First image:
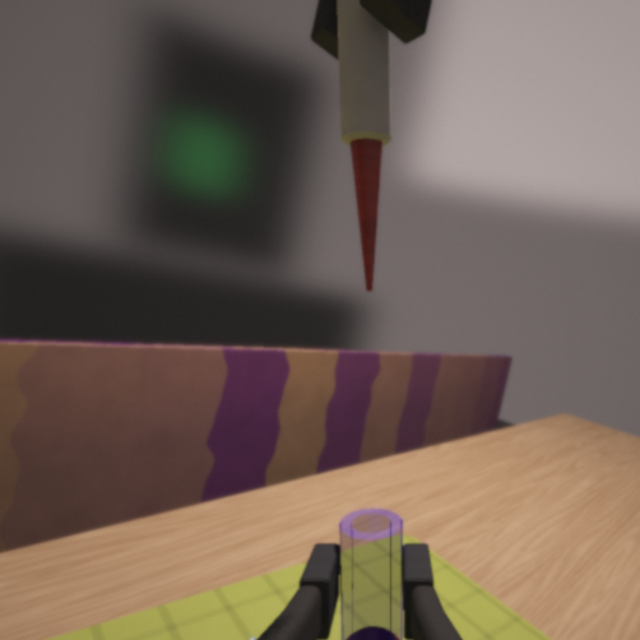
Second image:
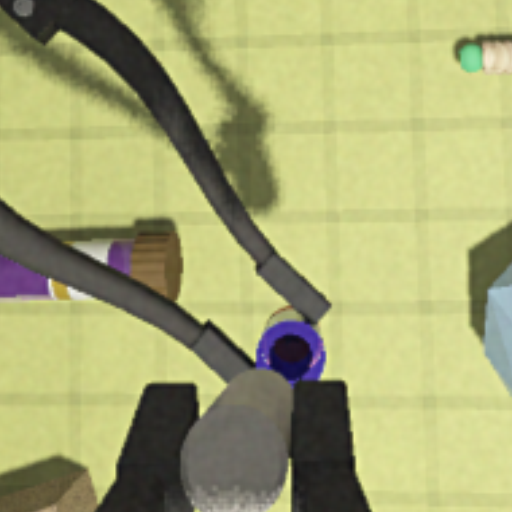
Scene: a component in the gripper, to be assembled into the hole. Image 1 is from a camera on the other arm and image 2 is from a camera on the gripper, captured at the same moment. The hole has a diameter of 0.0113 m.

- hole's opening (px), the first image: (371, 523)
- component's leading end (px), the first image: (369, 291)
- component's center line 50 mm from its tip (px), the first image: (365, 84)
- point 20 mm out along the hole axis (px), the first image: (370, 454)
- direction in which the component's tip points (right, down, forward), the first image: [0.01, 0.99, 0.15]
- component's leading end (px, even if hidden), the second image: (270, 384)
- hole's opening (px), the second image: (290, 357)
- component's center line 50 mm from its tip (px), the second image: (252, 422)
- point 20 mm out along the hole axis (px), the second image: (289, 367)
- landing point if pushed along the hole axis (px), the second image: (278, 347)
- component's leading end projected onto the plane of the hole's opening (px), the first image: (371, 530)
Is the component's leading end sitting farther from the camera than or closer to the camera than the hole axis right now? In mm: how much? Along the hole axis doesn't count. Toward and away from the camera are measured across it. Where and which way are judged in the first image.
closer, 4.0 mm
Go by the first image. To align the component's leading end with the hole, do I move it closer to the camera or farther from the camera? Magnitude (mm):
farther, 4.0 mm
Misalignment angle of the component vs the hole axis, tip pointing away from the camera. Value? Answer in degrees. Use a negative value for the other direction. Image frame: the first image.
2
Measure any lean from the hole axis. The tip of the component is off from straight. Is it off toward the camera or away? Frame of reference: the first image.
away
